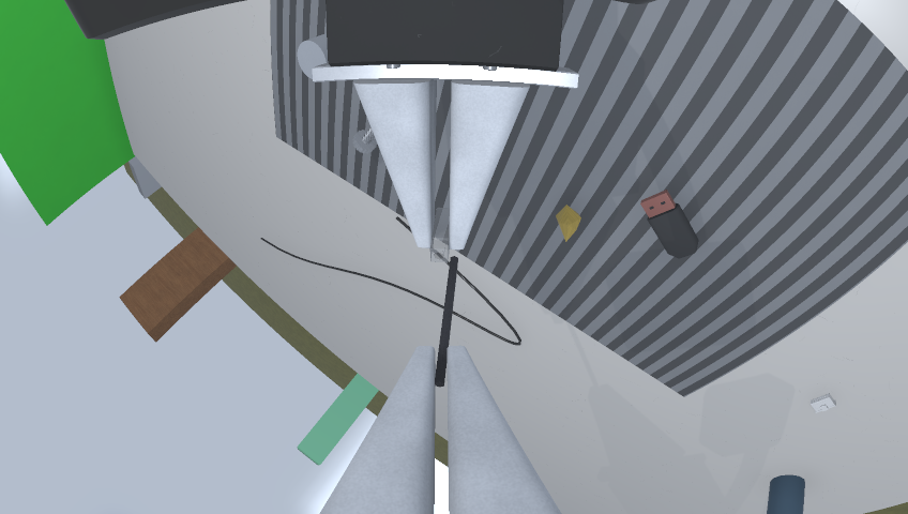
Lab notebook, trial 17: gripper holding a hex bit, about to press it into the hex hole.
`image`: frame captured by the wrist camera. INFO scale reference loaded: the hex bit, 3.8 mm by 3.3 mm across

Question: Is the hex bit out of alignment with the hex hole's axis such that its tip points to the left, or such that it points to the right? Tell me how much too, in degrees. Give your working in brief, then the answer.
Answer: Tip at (454, 258)
50 mm back along its center line: (441, 363)
If it were straight, that would be at (444, 363)
The difference has a component of 2.3 px to the left
At about 2.9 px/mm, that's 2.3 / 2.9 = 0.8 mm
Its back end leans asin(0.8 / 50) = 1° that way, so its tip points to the right
Final answer: 1° right
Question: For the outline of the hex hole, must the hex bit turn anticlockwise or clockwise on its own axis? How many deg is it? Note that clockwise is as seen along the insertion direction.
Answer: Can't tell exactly from this view: probably between 6° clockwise and 34° anticlockwise. I'd look again from closer, or from another side.
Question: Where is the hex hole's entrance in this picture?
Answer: (439, 256)
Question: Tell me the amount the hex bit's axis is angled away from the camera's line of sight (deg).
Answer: 47
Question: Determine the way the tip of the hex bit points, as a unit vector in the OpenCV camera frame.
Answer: [0.09, -0.72, 0.69]
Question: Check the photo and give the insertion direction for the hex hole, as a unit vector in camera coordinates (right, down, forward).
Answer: [0.07, -0.72, 0.69]
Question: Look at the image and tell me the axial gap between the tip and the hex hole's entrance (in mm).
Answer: 0.6
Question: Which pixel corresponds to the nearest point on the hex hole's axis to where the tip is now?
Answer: (438, 257)
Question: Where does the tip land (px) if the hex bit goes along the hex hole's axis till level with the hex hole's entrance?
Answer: (454, 257)
